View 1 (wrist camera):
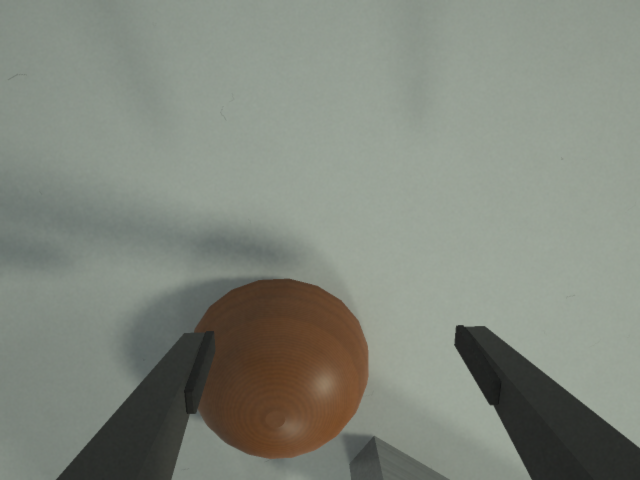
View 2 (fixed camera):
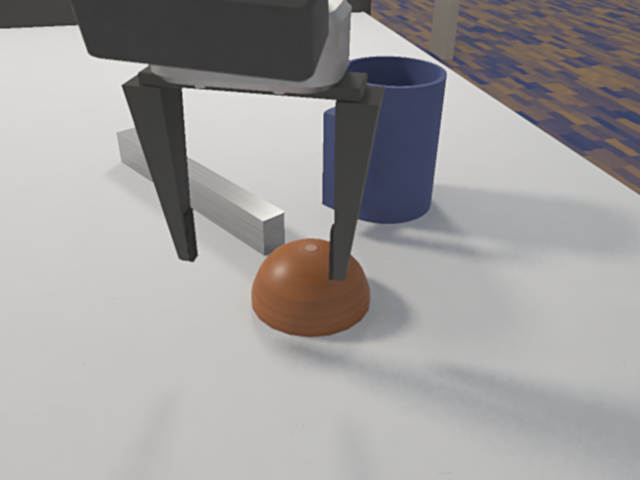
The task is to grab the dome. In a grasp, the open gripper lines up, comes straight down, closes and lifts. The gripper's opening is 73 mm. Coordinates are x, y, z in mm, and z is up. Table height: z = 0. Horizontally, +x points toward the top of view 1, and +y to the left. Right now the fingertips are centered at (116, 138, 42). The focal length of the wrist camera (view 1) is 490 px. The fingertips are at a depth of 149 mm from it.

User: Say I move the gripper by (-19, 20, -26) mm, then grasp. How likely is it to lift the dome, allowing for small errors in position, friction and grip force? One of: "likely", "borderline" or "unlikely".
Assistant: borderline

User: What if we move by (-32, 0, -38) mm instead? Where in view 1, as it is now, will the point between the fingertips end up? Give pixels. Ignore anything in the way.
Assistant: (328, 362)
